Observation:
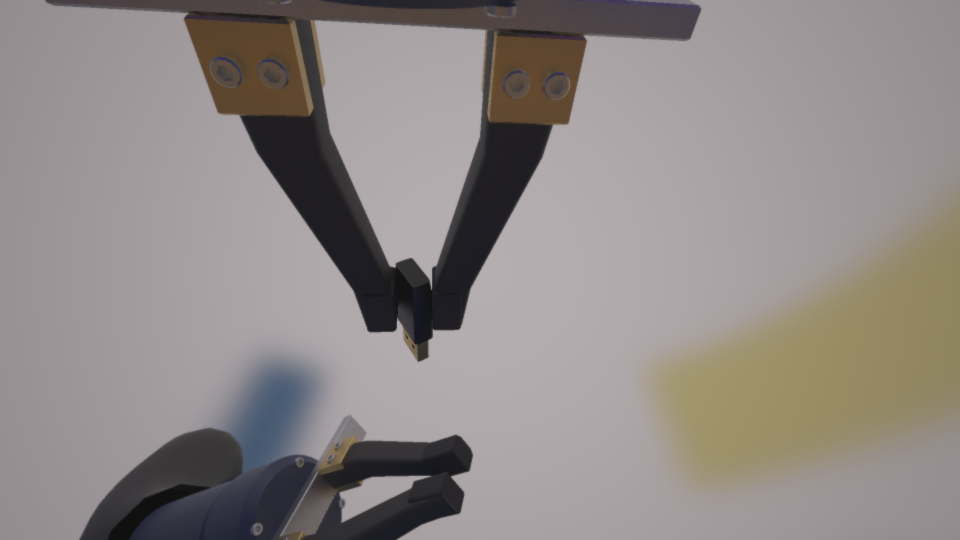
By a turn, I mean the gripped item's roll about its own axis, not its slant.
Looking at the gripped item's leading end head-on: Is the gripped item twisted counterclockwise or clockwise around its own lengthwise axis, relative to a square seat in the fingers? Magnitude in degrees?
clockwise, 28 degrees
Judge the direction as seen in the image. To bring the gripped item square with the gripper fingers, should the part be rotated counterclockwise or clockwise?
clockwise
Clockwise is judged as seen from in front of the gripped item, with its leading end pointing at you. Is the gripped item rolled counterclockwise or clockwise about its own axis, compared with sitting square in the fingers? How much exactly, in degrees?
clockwise, 28 degrees
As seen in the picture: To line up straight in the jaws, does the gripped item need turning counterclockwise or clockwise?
clockwise
